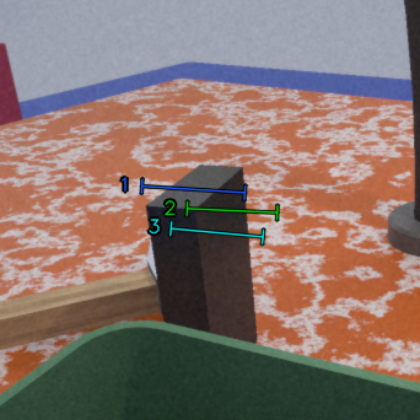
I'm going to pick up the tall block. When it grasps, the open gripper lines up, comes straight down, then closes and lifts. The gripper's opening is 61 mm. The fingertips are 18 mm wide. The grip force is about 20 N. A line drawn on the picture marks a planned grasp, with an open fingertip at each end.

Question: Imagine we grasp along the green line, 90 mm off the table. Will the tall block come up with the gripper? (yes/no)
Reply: no
